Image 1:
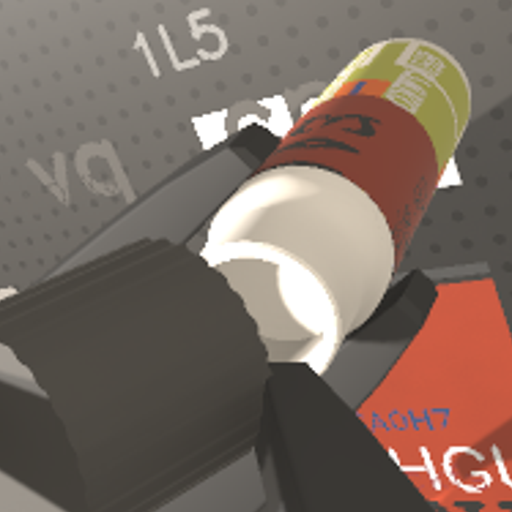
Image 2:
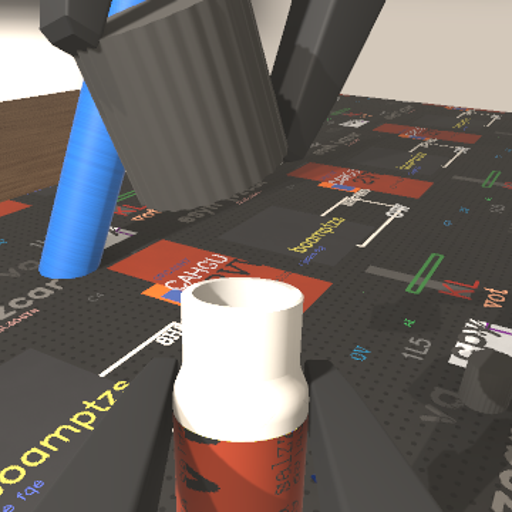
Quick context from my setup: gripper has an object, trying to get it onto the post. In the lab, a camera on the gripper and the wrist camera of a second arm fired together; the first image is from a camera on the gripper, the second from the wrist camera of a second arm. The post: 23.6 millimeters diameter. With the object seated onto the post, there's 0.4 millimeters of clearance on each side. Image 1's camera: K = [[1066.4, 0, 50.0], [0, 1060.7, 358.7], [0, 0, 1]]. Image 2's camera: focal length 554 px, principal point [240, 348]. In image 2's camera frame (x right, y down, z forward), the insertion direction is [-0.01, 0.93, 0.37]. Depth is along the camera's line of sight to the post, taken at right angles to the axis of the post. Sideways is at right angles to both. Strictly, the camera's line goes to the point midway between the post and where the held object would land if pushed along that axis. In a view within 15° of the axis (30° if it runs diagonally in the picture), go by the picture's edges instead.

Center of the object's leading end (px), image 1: [182, 351]
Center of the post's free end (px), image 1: [253, 321]
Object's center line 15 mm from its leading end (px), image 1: [86, 401]
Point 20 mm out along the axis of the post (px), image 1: [205, 392]
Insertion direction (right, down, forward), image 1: [0.44, -0.47, 0.76]
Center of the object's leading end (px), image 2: [211, 170]
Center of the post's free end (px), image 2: [242, 292]
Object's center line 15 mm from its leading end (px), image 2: [182, 87]
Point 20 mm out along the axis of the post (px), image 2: [243, 184]
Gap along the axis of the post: 22.2 mm
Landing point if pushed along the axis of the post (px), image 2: [212, 286]
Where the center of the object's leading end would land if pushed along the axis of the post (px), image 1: [238, 276]

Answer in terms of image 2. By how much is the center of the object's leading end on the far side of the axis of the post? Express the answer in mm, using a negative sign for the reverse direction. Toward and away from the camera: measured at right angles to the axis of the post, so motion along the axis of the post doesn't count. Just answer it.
3.8

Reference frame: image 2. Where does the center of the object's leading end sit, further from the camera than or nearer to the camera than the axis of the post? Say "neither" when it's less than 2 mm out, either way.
Further

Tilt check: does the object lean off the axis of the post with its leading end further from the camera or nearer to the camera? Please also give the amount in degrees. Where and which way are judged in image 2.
Further, 17.9°

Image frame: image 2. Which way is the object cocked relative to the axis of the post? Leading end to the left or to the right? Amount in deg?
Right, 18.2°

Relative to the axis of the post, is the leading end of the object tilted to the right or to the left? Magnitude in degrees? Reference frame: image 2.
Right, 18.2°

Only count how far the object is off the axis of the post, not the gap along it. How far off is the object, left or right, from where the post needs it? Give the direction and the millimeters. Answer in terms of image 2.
5.8 mm left

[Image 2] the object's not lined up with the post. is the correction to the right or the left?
to the right

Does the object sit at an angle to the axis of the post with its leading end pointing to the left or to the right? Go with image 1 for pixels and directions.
Right

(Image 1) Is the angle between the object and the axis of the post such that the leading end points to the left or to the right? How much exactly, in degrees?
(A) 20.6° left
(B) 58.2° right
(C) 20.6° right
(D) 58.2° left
C

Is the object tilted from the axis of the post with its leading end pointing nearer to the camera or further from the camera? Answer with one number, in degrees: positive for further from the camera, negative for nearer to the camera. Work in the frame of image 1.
-15.1

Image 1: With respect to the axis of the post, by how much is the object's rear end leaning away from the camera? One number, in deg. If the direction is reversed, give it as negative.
15.1
